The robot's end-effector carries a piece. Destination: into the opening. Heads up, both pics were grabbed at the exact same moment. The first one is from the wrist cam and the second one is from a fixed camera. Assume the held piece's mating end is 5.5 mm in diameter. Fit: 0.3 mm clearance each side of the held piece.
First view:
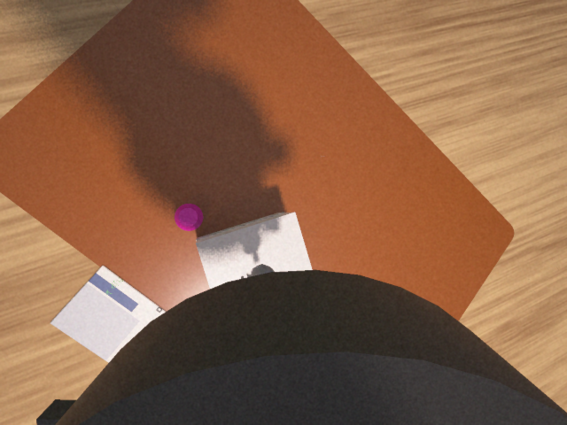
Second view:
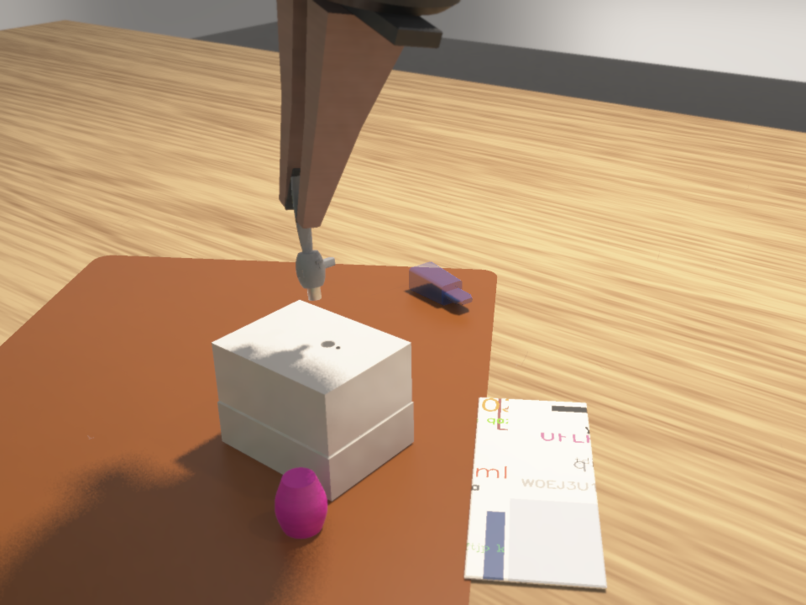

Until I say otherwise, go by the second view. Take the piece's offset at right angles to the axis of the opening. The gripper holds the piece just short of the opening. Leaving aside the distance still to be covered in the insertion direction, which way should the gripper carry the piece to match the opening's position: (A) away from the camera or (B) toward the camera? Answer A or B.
A
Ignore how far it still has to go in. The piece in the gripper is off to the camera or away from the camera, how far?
To the camera, 4 mm.
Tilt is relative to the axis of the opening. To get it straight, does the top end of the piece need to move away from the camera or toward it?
Toward
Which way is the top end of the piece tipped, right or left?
It's tipped left.
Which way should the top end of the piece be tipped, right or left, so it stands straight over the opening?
It should be tipped right.
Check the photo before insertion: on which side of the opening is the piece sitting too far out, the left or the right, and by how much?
The left, 4 mm
